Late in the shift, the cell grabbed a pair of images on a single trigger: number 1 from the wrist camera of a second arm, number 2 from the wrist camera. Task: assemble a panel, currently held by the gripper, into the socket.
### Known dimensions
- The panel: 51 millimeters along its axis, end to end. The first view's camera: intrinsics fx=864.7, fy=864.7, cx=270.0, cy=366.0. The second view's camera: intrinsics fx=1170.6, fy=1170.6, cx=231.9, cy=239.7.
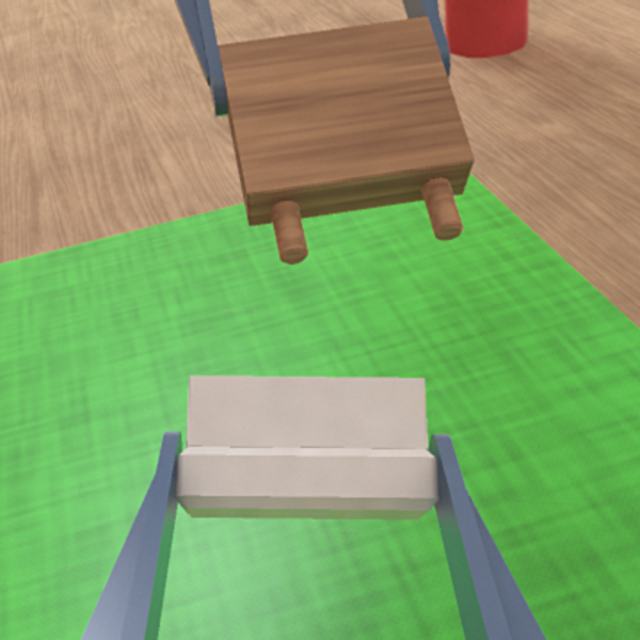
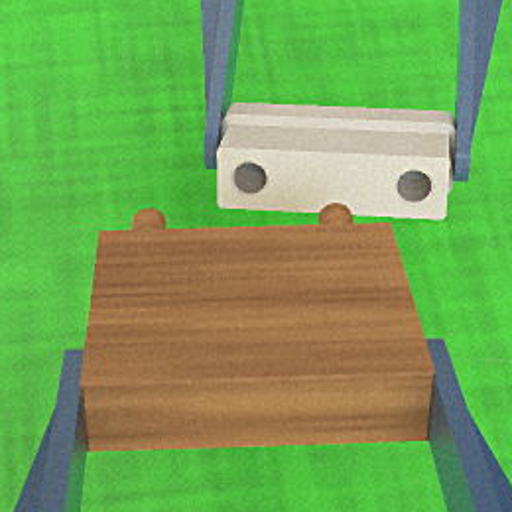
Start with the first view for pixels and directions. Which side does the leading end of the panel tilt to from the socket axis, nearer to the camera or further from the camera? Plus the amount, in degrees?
Nearer, 5°
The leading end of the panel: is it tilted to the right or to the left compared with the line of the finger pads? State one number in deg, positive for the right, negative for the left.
0
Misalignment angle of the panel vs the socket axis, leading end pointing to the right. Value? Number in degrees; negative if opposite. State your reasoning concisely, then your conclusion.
Leading end at x=372, y=246
50 mm back along its center line: x=322, y=52
If it were straight, that would be at x=366, y=32
The difference has a component of 43.8 px to the left
At about 4.68 px/mm, that's 43.8 / 4.68 = 9.4 mm
Its rear end leans asin(9.4 / 50) = 11° that way, so its leading end points to the right
Answer: 11
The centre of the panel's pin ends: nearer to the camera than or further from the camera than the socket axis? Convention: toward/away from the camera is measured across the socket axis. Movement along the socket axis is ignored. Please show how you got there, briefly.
The first view: leading end at x=372, y=246, socket at x=305, y=386
The second view: leading end at x=242, y=218, socket at x=331, y=183
Let g be the gap along the axis, d the offset away from the first view's camera, and s the offset to the right in the first view
s ≈ 13.2 mm
In the first view it looks 27.2 mm out along the axis: 0.96 g - 0.29 d + 0.01 s = 27.2
In the second view it looks 8.4 mm out along the axis: 0.38 g + 0.92 d + 0.06 s = 8.4
Solving: g = 27.3 mm, d = -3.0 mm
Answer: Nearer
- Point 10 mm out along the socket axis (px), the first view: x=305, y=336
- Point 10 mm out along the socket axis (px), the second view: x=327, y=204
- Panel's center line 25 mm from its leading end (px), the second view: x=249, y=302
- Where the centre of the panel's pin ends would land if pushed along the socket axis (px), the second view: x=262, y=159
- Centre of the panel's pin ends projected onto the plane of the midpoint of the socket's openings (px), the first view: x=376, y=380
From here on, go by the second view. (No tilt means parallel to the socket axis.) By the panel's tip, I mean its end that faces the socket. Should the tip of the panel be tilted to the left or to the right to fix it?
The tip should be tilted to the right.
